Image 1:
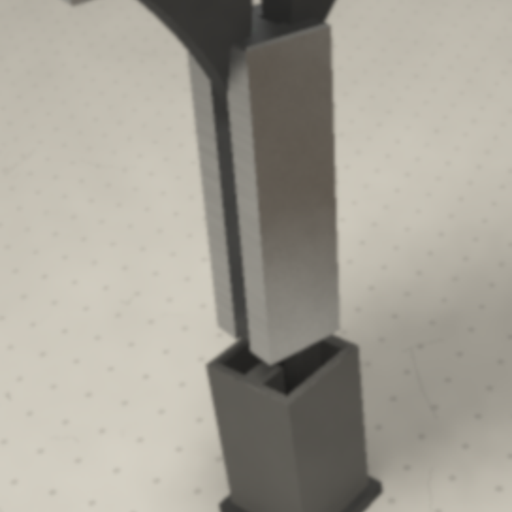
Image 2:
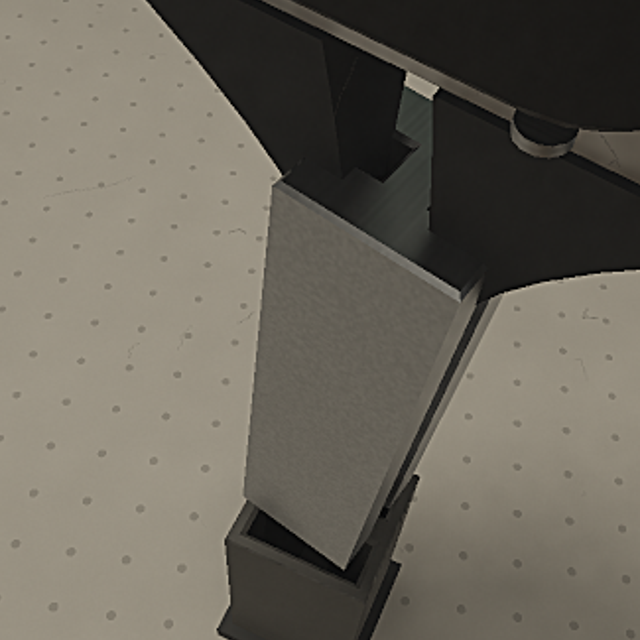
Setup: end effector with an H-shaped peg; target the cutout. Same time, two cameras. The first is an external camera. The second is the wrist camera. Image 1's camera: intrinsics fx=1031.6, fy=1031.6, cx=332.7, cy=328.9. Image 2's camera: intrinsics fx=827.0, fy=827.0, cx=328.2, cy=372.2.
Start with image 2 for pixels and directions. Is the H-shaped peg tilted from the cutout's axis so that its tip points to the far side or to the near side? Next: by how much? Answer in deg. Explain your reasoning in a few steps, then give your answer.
Tip at (328, 488)
50 mm back along its center line: (368, 358)
If it were straight, that would be at (349, 349)
The difference has a component of 5.6 px to the near side
At about 5.18 px/mm, that's 5.6 / 5.18 = 1.1 mm
Its top leans asin(1.1 / 50) = 1° that way, so its tip points to the far side
Answer: 1° to the far side
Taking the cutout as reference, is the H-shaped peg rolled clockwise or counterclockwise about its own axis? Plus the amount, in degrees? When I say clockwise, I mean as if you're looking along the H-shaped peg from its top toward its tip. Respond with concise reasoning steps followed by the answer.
Across its tip, its midline runs from (282, 455) to (375, 521)
Matched to the cutout, that would run from (276, 463) to (380, 512)
So it's rolled about 11° clockwise
Answer: 11° clockwise
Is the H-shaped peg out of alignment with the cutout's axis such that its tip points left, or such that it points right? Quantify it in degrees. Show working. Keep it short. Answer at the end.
Tip at (328, 488)
50 mm back along its center line: (368, 358)
If it were straight, that would be at (349, 349)
The difference has a component of 19.8 px right
At about 6.35 px/mm, that's 19.8 / 6.35 = 3.1 mm
Its top leans asin(3.1 / 50) = 4° that way, so its tip points left
Answer: 4° left
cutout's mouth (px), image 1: (282, 353)
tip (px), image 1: (278, 330)
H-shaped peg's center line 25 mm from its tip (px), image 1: (273, 255)
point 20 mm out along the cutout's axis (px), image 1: (275, 299)
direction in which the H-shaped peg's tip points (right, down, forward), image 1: [0.03, 0.82, 0.57]
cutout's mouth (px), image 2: (325, 506)
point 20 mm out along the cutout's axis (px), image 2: (332, 463)
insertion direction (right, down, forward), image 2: [-0.07, 0.55, 0.83]
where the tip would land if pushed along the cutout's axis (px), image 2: (325, 505)
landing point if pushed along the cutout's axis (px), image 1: (281, 353)
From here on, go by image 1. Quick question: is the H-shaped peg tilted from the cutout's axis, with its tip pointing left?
yes
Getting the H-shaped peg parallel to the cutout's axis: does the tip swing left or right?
right
